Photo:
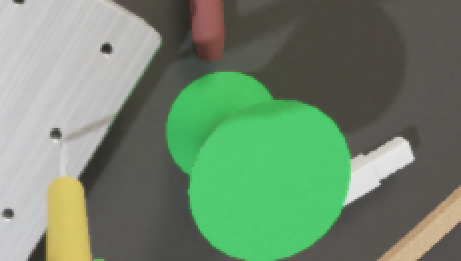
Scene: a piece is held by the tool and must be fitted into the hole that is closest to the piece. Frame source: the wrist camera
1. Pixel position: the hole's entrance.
(56, 134)

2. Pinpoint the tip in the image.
(62, 141)

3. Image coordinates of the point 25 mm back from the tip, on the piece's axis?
(64, 178)

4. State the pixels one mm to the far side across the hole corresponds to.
3.4

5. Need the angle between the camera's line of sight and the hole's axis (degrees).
17

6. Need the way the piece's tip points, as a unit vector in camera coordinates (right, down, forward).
[-0.05, -0.37, 0.93]

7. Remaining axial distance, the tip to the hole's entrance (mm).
0.5 mm

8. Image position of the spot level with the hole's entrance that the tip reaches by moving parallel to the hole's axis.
(62, 140)

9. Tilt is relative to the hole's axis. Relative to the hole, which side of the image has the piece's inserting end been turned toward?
Right

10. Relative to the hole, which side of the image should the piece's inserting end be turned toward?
Left

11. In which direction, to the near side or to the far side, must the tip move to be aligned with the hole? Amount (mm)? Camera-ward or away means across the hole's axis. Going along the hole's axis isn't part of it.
2.2 mm to the near side

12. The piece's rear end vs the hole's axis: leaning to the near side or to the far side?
Far side

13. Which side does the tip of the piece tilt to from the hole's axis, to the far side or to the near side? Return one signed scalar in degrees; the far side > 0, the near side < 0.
-4
